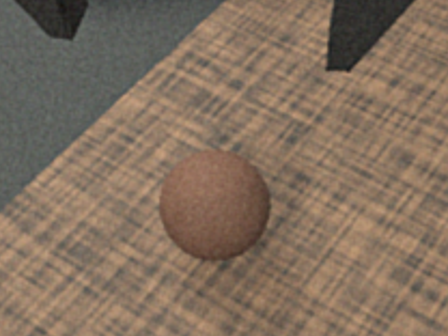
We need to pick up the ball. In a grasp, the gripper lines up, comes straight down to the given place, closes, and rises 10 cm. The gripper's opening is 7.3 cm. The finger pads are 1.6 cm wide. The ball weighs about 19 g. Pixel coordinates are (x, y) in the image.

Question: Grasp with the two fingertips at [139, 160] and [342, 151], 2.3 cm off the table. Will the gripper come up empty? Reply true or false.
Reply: true
